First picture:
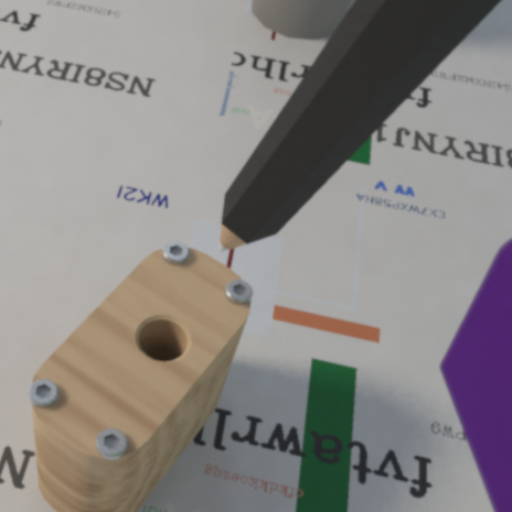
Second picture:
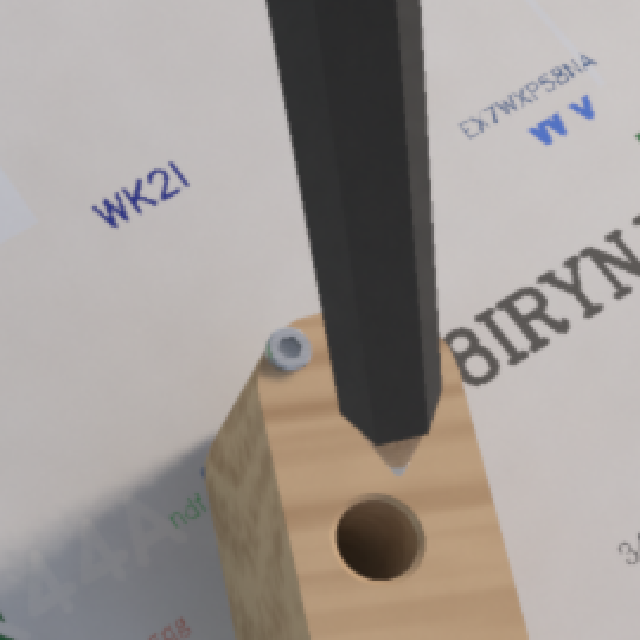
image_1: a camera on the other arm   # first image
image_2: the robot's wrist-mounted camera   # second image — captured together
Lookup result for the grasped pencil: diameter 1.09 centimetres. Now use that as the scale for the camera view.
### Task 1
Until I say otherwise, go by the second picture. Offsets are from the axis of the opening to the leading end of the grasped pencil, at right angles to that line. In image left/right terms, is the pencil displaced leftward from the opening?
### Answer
Yes
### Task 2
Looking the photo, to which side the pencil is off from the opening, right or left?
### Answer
Left
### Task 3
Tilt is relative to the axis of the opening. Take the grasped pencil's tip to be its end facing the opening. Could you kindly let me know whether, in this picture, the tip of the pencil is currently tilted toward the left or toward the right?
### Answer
The tip is tilted toward the right.
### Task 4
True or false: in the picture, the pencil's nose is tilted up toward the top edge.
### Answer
False
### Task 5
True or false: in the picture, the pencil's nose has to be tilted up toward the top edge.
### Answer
True
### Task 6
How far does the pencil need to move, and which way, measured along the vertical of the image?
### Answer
1 mm toward the top
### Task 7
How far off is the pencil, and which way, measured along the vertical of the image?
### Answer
1 mm toward the bottom
